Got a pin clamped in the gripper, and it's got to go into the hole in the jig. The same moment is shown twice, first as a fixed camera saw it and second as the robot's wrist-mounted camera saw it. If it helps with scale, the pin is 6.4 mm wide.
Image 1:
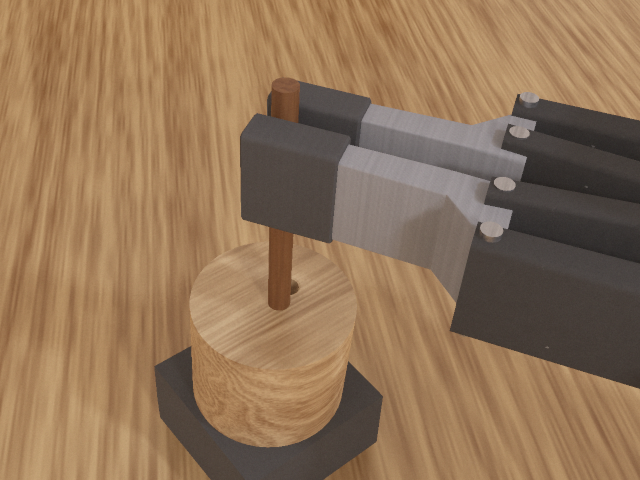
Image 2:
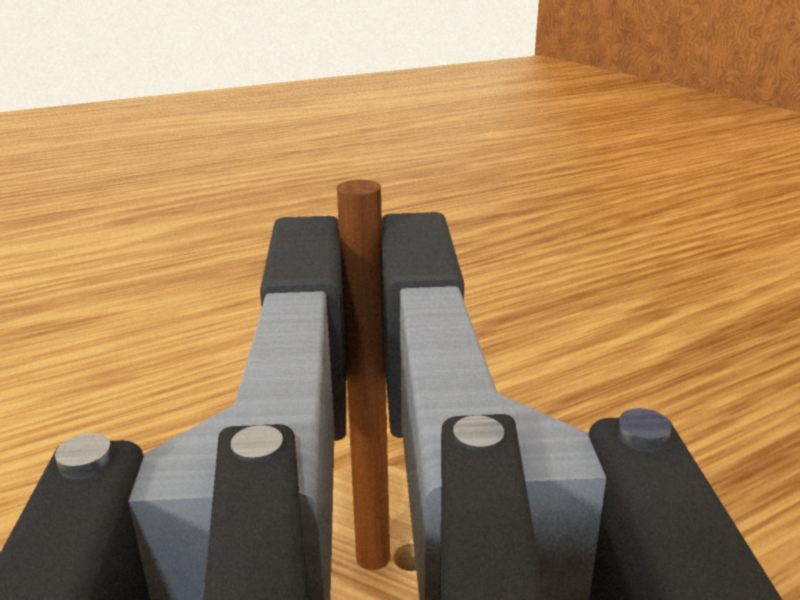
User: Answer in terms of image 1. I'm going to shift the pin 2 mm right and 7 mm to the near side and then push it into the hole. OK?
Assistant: No. That move goes the wrong way. Shift the pin 2 mm right and 7 mm to the far side. Then slide it straight in.
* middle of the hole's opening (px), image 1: (287, 285)
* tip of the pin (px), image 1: (279, 302)
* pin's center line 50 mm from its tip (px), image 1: (283, 164)
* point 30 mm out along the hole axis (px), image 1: (293, 210)
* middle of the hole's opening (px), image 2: (411, 555)
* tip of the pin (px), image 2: (373, 557)
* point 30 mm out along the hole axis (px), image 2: (407, 429)
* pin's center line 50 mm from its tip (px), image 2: (364, 323)
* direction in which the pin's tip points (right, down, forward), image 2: [0.01, 0.88, 0.47]
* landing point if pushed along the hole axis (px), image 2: (373, 558)
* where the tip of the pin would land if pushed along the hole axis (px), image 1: (279, 302)
